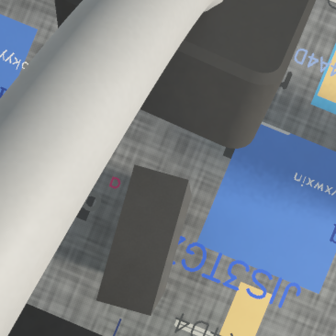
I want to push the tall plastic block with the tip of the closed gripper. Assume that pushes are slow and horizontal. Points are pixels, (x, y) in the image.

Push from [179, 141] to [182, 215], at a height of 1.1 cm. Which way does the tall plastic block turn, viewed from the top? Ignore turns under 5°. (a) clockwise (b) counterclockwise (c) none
a
